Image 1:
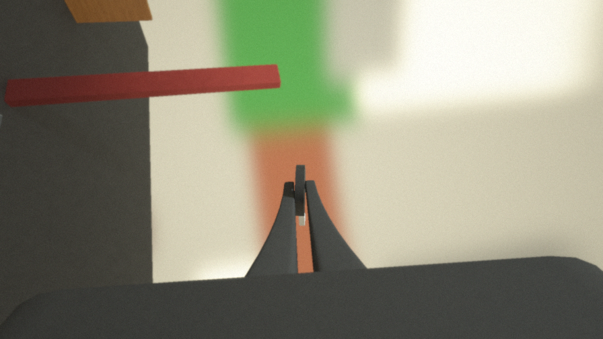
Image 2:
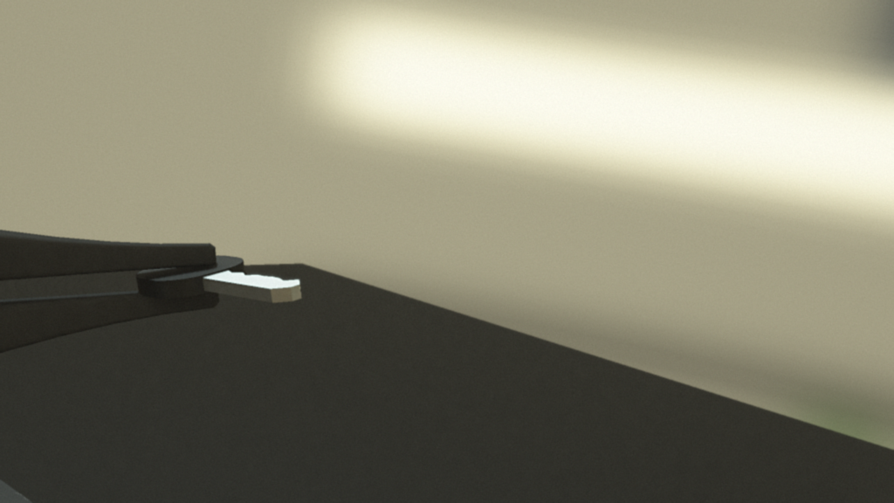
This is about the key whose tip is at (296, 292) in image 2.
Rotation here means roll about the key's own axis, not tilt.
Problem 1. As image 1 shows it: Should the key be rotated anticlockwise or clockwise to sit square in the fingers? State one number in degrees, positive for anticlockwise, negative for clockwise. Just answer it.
6

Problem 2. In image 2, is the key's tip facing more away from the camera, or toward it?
toward

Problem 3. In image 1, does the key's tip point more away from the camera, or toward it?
away

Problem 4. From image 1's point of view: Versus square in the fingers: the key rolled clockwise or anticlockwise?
clockwise

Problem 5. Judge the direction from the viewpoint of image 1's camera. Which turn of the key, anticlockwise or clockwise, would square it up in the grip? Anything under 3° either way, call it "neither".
anticlockwise
